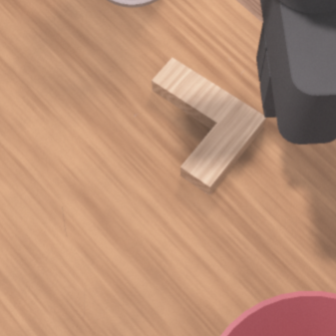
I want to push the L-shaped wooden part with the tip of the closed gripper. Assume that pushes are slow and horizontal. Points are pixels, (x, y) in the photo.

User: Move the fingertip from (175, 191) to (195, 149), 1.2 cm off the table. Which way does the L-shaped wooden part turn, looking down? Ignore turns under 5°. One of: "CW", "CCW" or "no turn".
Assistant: no turn

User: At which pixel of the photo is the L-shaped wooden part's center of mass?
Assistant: (209, 121)

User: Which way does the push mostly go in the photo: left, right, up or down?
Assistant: up
